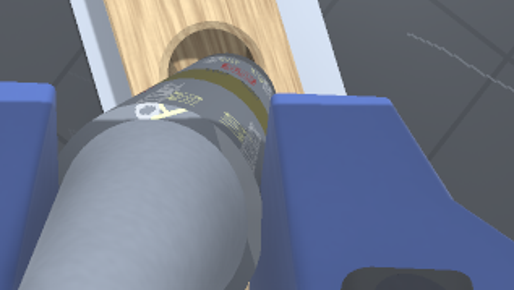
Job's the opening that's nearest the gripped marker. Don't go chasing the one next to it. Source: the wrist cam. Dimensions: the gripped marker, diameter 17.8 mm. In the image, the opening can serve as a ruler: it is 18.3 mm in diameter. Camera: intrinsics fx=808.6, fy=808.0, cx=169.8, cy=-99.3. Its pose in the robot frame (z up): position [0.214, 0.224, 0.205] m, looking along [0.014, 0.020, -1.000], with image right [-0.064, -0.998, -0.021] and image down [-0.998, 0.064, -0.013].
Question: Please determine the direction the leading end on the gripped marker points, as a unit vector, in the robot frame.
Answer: [-0.13, -0.12, -0.99]
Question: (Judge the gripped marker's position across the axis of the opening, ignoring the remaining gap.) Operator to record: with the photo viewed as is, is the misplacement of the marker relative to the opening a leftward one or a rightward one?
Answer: Rightward
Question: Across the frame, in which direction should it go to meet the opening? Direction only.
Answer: left
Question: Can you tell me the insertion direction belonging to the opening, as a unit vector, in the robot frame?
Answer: [0.00, 0.00, -1.00]
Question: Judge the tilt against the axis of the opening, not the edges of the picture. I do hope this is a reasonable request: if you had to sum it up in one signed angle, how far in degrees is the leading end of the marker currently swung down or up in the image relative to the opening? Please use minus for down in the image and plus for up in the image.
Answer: -7°
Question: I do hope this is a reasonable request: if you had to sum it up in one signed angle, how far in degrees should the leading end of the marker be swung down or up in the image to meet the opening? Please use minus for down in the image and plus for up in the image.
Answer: +7°
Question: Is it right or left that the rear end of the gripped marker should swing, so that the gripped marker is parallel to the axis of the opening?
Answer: Right
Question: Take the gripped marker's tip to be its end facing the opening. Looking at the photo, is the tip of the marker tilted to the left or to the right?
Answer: To the right.
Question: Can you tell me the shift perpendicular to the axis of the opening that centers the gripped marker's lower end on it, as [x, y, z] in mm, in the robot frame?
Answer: [0.2, 1.7, 0.0]
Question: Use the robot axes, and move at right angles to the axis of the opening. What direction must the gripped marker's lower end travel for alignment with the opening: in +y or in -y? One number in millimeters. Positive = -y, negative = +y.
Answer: -1.7
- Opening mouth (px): [212, 74]
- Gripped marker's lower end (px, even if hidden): [226, 104]
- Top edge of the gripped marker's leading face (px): [226, 58]
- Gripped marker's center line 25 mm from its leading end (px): [213, 124]
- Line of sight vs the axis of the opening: 11 degrees
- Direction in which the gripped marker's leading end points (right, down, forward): [0.14, 0.13, 0.98]
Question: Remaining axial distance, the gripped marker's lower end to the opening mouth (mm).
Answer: Hard to tell when looking along the axis: roughly 22 to 40 mm. A look from the side would settle it.
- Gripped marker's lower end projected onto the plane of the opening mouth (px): [220, 74]
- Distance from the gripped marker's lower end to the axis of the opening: 1.7 mm
